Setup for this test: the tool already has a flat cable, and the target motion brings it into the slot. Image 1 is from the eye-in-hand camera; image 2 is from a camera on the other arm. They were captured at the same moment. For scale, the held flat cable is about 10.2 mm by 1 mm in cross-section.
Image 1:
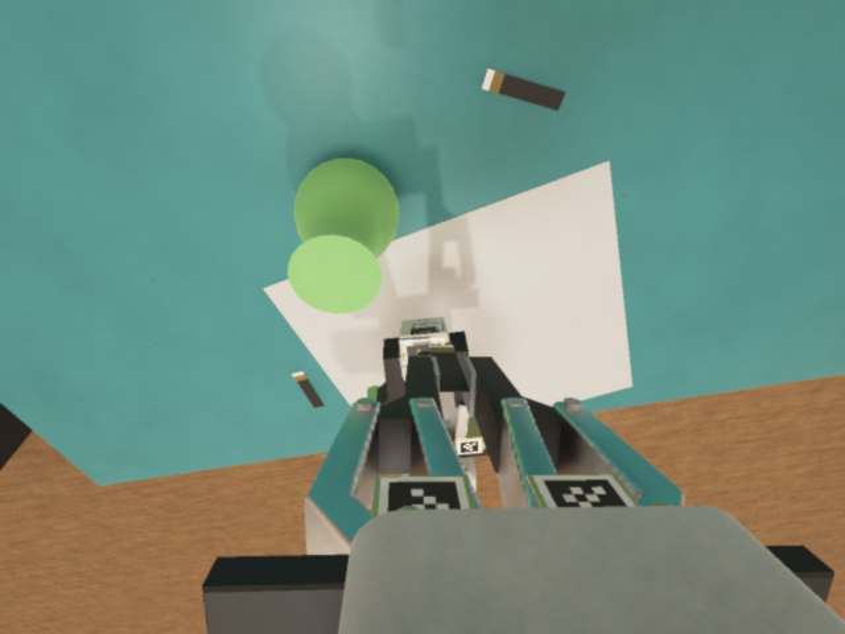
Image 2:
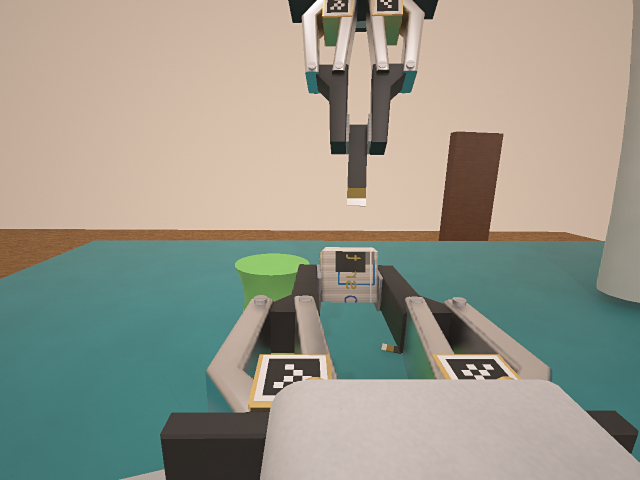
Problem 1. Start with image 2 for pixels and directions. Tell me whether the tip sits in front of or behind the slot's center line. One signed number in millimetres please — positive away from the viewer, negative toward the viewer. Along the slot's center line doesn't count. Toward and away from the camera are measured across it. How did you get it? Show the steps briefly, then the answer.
Image 2: tip at (356, 205), slot at (348, 249)
Image 1: tip at (441, 345), slot at (428, 353)
Let g be the gap along the axis, d the offset away from image 2's camera, and s the offset to the right in image 2
s ≈ 3.7 mm
In image 2 it looks 23.5 mm out along the axis: 1.0 g - 0.06 d = 23.5
In image 1 it looks -2.7 mm out along the axis: 0.43 g - 0.9 d + 0.11 s = -2.7
Solving: g = 24.4 mm, d = 15.1 mm
Answer: 15.1

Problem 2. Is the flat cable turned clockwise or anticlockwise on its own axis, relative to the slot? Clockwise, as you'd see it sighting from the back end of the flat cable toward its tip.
clockwise

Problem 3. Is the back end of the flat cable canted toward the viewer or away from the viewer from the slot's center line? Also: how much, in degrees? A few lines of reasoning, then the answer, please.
Tip at (356, 205)
30 mm back along its center line: (357, 153)
If it were straight, that would be at (356, 151)
The difference has a component of 2.0 px away from the viewer
At about 0.64 px/mm, that's 2.0 / 0.64 = 3.1 mm
Its back end leans asin(3.1 / 30) = 6° that way, so its tip points toward the viewer
Answer: 6 degrees away

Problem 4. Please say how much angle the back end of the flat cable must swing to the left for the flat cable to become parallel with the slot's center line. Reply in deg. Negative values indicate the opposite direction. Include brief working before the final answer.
Tip at (356, 205)
30 mm back along its center line: (357, 153)
If it were straight, that would be at (356, 151)
The difference has a component of 1.4 px to the right
At about 1.83 px/mm, that's 1.4 / 1.83 = 0.8 mm
Its back end leans asin(0.8 / 30) = 2° that way, so its tip points to the left
Answer: 2
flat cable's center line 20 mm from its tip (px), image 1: (445, 361)
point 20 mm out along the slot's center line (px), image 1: (430, 371)
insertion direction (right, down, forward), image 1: [-0.02, -0.35, 0.94]
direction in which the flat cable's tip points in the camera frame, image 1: [-0.05, -0.25, 0.97]
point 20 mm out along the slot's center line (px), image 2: (348, 208)
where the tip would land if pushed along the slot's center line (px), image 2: (356, 251)
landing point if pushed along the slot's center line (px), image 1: (437, 325)
